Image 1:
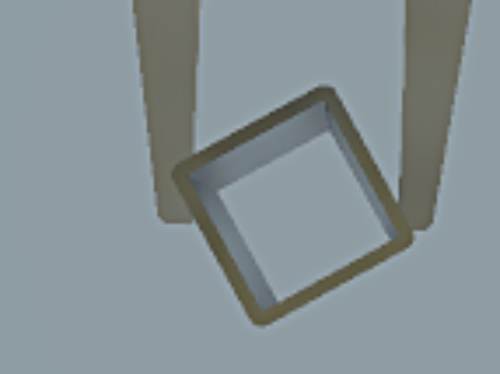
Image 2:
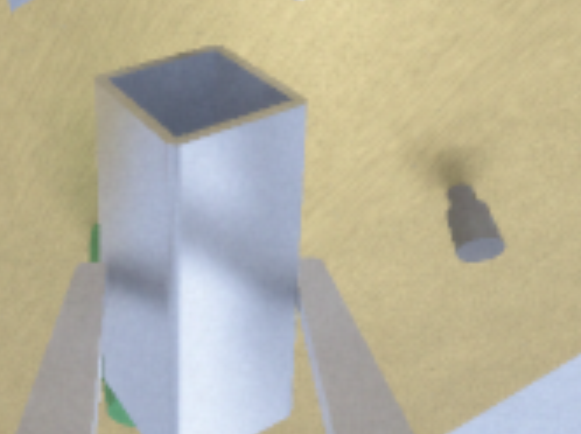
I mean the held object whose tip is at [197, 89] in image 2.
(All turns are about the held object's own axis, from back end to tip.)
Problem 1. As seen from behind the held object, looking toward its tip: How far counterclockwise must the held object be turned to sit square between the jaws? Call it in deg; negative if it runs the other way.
+30
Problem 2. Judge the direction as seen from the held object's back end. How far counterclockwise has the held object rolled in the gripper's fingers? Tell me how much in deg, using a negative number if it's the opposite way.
-30
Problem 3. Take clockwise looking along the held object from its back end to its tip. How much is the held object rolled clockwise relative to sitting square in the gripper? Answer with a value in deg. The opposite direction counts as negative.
+30
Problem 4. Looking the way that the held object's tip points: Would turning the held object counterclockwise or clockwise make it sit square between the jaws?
Counterclockwise
